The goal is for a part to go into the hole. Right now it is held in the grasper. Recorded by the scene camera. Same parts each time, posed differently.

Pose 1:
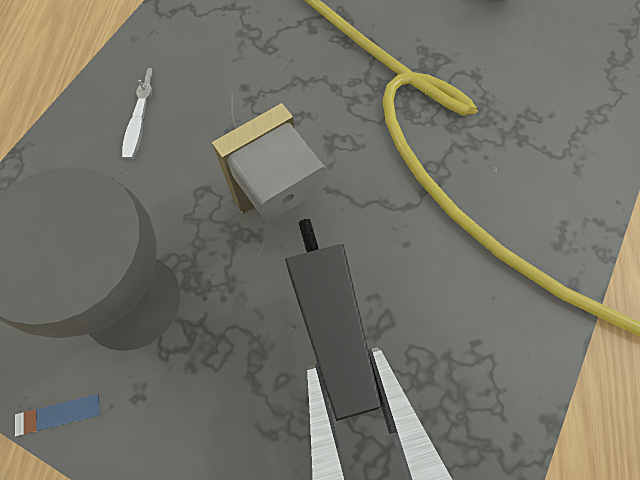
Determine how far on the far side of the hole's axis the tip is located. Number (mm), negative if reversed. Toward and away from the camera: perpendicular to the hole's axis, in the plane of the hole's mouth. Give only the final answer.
4.2
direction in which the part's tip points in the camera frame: [-0.26, -0.89, 0.37]
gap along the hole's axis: 12.0 mm

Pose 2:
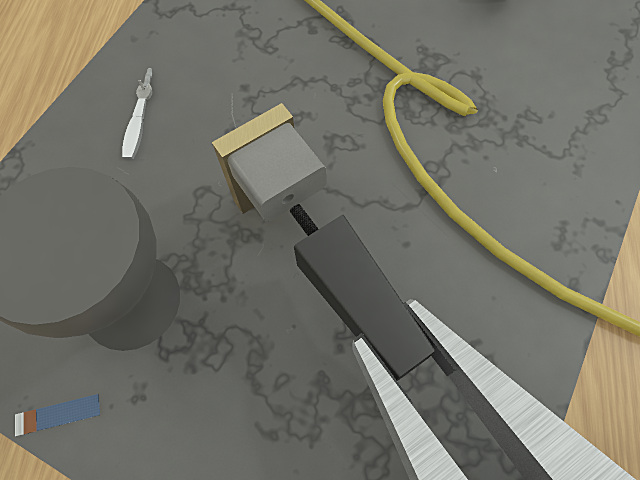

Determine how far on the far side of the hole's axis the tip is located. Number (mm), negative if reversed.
0.0
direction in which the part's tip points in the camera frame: [-0.57, -0.75, 0.34]
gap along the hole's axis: 5.6 mm
